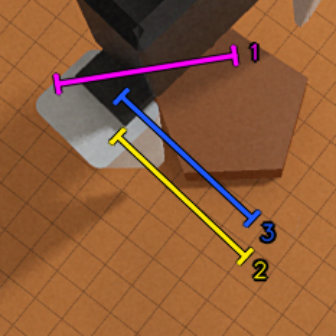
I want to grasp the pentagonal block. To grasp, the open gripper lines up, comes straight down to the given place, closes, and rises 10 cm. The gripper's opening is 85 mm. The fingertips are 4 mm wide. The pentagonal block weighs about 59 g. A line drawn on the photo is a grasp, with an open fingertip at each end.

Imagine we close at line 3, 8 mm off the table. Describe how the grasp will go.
It slips out as the fingers close.
